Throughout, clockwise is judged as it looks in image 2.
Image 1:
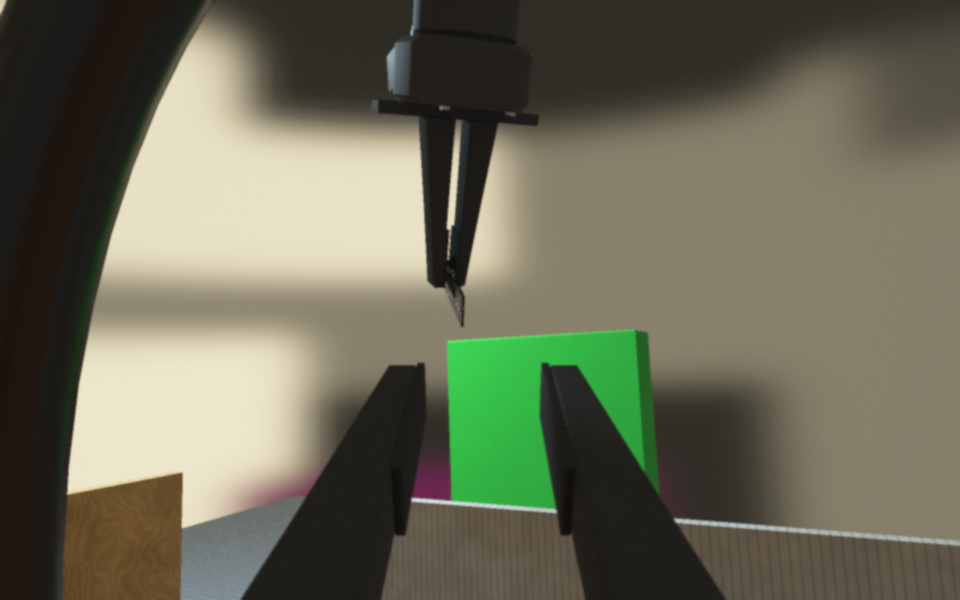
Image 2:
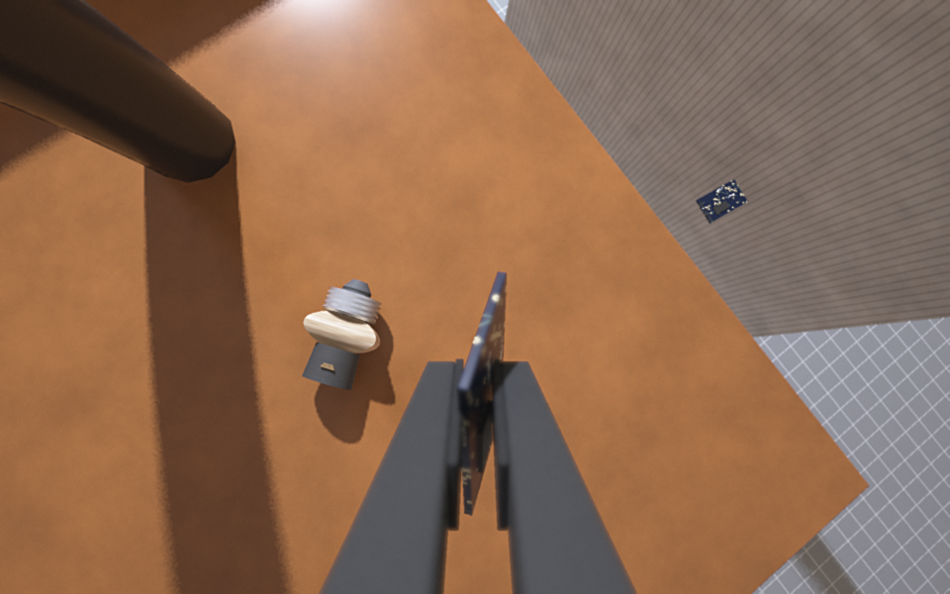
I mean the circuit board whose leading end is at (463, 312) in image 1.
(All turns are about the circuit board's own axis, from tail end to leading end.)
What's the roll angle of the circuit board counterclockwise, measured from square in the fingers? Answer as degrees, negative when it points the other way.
-14.8
